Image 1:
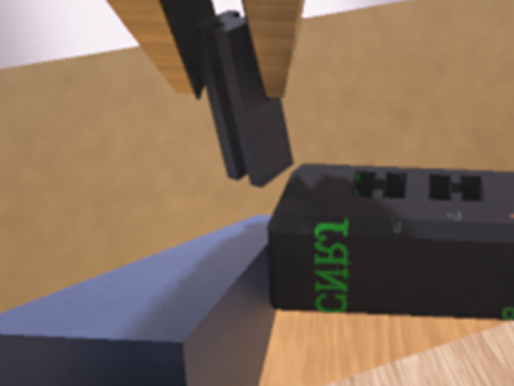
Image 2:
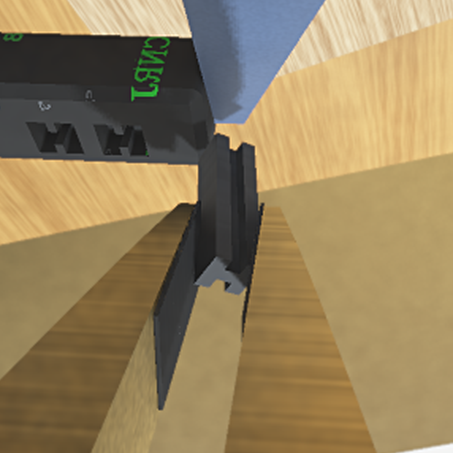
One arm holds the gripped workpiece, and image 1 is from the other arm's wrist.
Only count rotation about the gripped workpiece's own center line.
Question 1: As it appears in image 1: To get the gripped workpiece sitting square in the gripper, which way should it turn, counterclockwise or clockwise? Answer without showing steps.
Counterclockwise
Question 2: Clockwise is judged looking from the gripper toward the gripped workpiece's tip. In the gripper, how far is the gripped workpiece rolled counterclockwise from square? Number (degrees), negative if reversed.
-30
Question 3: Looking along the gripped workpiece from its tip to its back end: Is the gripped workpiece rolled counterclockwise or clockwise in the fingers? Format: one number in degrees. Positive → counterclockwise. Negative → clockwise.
30
